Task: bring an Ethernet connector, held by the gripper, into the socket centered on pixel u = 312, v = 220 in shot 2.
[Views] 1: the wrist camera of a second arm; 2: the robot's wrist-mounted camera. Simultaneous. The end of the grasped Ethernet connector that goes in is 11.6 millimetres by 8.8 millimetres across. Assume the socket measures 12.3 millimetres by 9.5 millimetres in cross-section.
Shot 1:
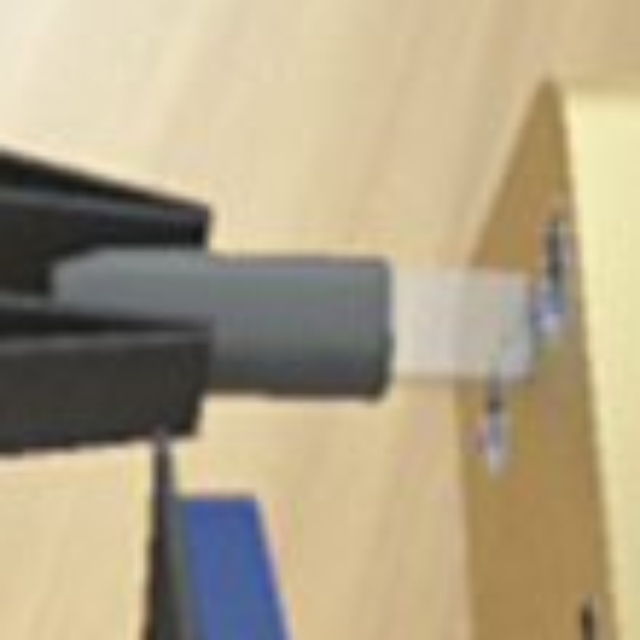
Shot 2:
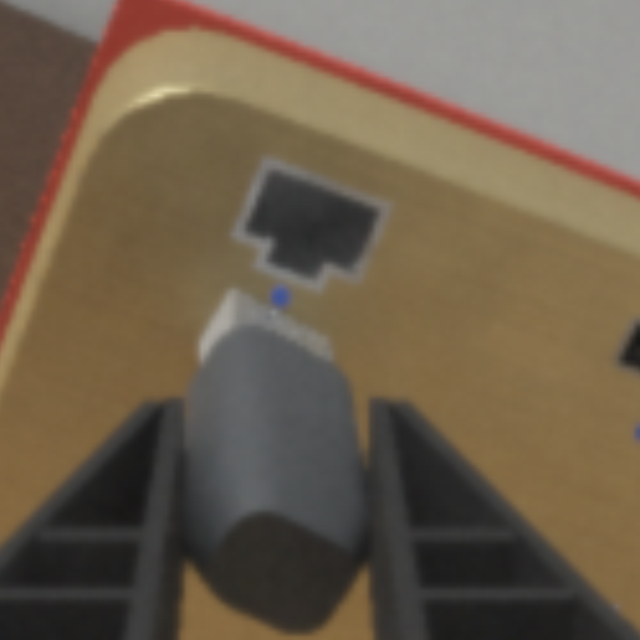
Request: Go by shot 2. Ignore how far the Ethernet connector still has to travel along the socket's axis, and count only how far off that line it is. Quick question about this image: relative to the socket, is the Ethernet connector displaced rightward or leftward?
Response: It's displaced leftward.
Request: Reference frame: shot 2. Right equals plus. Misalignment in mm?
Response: -6.9 mm
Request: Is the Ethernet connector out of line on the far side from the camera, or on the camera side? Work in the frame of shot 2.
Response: On the far side from the camera, 11.5 mm.
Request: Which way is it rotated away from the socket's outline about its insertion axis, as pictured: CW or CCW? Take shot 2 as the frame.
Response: CW
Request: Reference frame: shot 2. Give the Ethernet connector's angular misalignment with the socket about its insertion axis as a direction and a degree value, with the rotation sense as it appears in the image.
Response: clockwise 8 deg
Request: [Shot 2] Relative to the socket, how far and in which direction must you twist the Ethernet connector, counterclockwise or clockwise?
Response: Twist it 8° counterclockwise.
